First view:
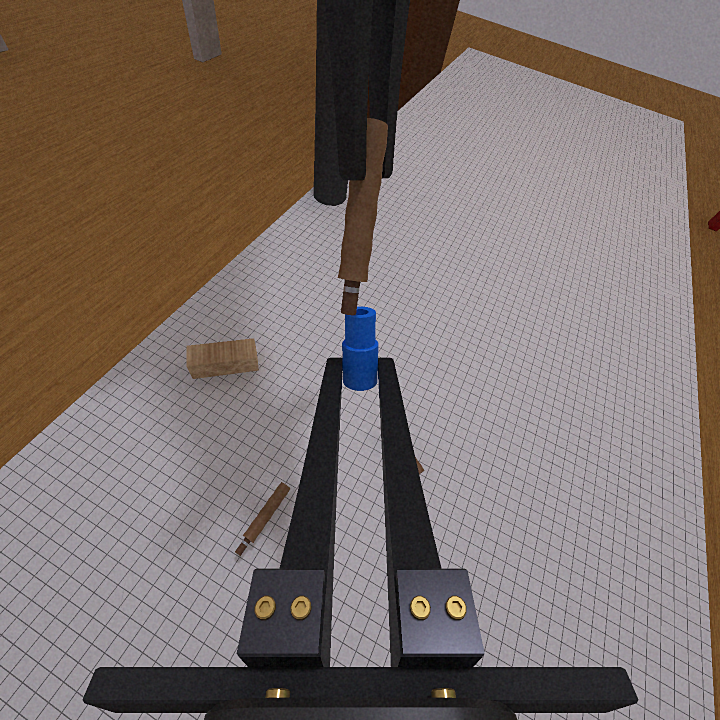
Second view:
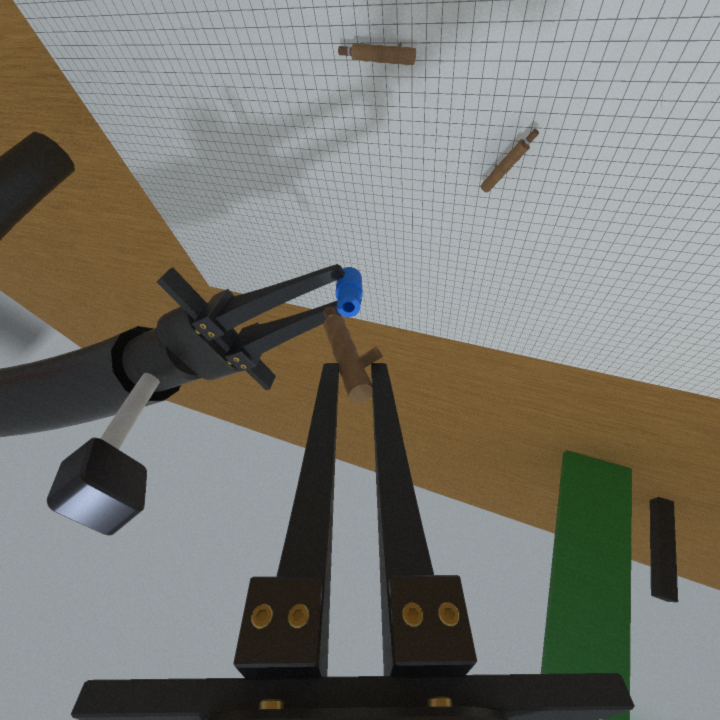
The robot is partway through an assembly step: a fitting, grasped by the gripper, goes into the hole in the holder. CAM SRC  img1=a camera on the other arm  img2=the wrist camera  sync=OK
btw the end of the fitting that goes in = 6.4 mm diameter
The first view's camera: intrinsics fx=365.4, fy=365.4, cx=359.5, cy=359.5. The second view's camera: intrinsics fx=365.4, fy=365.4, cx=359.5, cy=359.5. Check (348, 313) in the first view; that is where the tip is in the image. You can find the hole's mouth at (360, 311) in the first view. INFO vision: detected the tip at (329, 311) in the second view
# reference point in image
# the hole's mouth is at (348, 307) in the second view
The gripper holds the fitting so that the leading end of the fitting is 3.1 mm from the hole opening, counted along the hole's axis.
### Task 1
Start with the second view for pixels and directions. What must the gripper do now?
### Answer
Tilt the fitting's back end 15 degrees left, pivoting on its tip. Shift the fitting 11.2 mm right and 1.6 mm to the near side. Then guide it straight in.
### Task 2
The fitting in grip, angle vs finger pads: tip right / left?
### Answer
Left
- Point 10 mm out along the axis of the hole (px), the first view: (360, 289)
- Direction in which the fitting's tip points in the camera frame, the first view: [-0.14, 0.95, 0.27]
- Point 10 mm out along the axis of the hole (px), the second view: (348, 316)
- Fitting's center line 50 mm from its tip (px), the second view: (350, 366)
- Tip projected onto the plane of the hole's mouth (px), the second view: (329, 308)
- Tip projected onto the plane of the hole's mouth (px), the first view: (348, 320)
